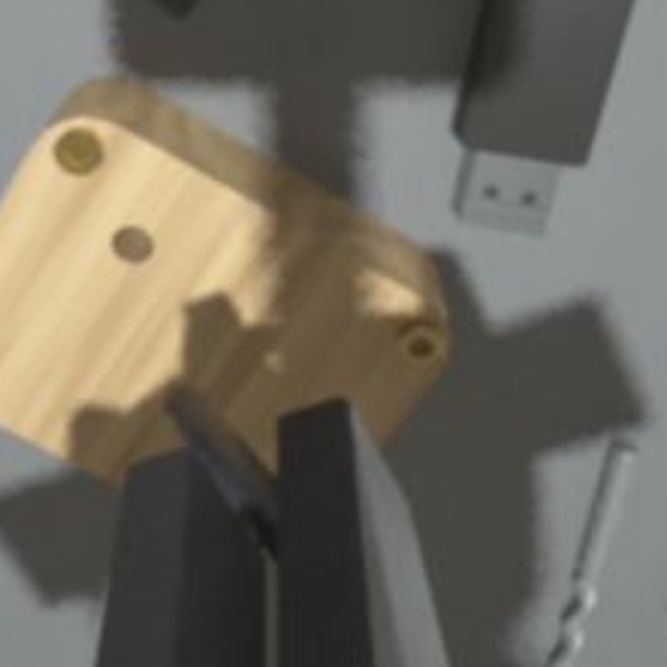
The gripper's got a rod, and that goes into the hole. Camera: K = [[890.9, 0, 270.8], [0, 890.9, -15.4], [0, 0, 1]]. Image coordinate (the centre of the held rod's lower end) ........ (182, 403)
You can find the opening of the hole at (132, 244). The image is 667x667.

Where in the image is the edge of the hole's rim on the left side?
(111, 239)

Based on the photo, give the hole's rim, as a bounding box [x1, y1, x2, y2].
[111, 226, 153, 263]

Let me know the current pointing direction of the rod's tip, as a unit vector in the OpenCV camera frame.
[-0.44, 0.00, 0.90]

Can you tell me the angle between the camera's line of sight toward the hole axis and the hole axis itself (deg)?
35 degrees

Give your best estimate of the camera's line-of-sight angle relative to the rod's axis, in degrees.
32 degrees

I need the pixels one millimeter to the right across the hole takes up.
7.5

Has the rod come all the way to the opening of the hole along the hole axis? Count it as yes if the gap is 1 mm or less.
No

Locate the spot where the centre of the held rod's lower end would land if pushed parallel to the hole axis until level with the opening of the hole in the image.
(201, 307)

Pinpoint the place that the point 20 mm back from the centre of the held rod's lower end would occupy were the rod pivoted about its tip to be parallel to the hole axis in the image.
(151, 557)

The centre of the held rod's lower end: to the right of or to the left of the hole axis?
Right

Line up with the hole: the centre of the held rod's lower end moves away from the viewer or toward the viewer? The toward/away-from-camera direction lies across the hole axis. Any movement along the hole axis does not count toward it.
Toward

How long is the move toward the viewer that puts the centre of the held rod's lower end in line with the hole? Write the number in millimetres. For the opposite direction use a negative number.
+7

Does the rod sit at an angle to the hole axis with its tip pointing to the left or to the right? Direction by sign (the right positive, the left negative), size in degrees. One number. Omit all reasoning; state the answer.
-23

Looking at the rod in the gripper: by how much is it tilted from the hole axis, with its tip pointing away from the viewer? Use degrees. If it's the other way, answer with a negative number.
+24

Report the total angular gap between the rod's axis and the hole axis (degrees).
33 degrees

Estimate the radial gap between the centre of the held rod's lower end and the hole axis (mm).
13 mm
